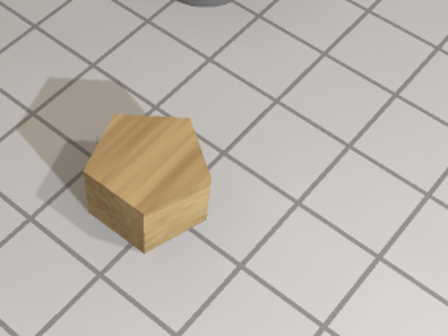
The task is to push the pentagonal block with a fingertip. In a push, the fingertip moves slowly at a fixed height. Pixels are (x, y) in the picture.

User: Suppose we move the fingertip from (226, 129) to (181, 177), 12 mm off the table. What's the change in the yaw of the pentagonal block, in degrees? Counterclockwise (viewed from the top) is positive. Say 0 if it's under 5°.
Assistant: -20
